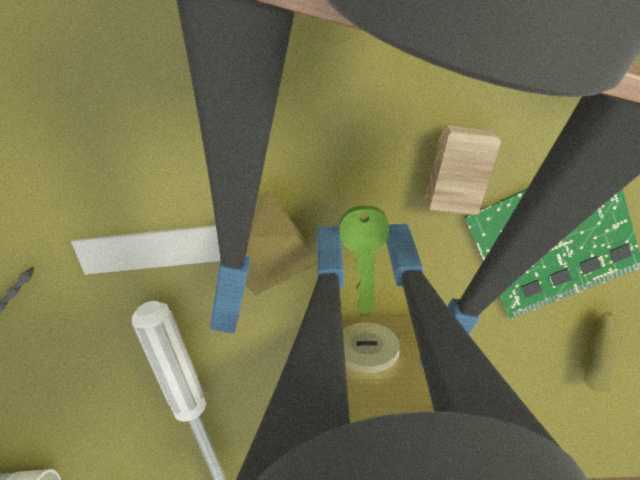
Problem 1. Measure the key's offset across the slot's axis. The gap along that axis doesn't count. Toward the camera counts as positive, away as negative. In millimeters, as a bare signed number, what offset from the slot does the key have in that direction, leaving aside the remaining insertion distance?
-1.9
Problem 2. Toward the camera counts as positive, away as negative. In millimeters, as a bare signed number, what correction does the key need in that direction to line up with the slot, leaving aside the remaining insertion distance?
1.9
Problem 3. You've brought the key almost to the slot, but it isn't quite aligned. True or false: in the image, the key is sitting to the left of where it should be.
True
